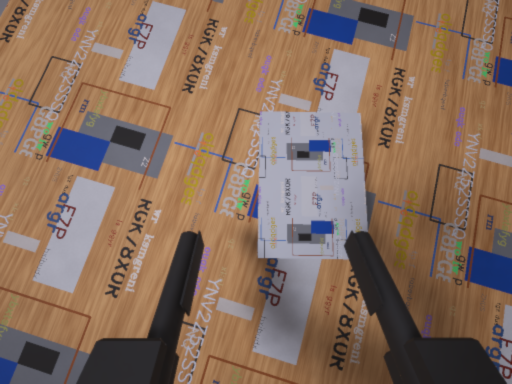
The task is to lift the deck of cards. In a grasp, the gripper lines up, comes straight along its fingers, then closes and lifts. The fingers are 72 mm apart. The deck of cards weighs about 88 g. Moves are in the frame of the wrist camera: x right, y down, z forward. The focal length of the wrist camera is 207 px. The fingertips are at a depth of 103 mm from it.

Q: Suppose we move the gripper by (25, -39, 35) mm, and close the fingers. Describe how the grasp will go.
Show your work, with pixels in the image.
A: Open fingertips: (253, 167) and (361, 168)
Their height above the table: 9 mm
Way in: clear.
The fingers overlap it by 22 mm from their tips.
Width at the pads: 65 mm
Once gripped, the pads press on it head-on.
Weight: about 88 g
Center of mass: (308, 184)
The pads can hold that.
Answer: It's held firmly, and lifts cleanly.
